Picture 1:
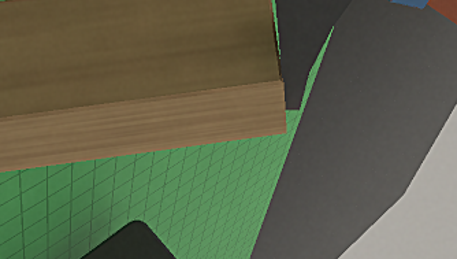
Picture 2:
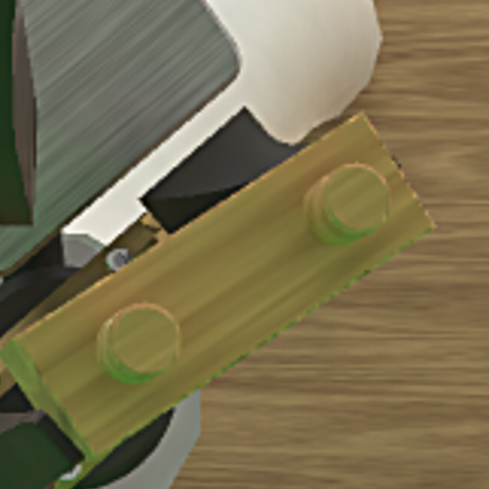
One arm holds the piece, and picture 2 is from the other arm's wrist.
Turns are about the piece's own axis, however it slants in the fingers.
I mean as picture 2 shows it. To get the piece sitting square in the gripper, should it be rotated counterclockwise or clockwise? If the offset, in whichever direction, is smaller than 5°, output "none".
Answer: Counterclockwise
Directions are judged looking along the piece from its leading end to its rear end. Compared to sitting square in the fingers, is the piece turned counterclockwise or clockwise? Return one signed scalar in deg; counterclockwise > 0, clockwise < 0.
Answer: -8.2
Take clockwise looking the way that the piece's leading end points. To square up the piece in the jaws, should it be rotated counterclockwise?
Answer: No
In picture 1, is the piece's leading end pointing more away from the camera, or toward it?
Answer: Away
